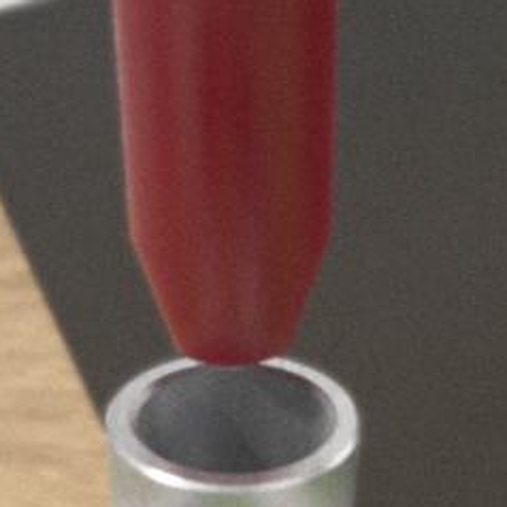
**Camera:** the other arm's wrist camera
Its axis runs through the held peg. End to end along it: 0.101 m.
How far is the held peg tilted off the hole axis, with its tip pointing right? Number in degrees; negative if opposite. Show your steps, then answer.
Tip at (233, 342)
20 mm back along its center line: (227, 102)
If it were straight, that would be at (235, 108)
The difference has a component of 8.2 px left
At about 12.97 px/mm, that's 8.2 / 12.97 = 0.6 mm
Its tail end leans asin(0.6 / 20) = 2° that way, so its tip points right
Answer: 2
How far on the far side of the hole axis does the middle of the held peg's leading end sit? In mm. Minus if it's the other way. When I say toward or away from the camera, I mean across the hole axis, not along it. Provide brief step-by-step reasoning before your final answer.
Tip at (233, 342), hole at (232, 413)
Gap along the axis ≈ 4.7 mm
Pushed straight in, it lands at (232, 388)
Its miss has a component of 25.1 px away from the camera
Scale that way ≈ 5.91 px/mm
Offset = 25.1 / 5.91 = 4.2 mm
Answer: 4.2
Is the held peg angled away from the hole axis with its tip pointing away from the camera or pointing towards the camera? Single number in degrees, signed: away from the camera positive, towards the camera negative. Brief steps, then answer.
If it were straight, the held peg would be seen about 62° from end-on
It's seen about 67° from end-on
Its tail end leans 67 - 62 = 5° away from the camera, so its tip points towards the camera
Answer: -5
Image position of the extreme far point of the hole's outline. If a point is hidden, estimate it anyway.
(233, 365)
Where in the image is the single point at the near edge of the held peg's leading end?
(232, 366)
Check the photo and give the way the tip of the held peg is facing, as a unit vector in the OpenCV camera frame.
[0.04, 0.85, 0.53]
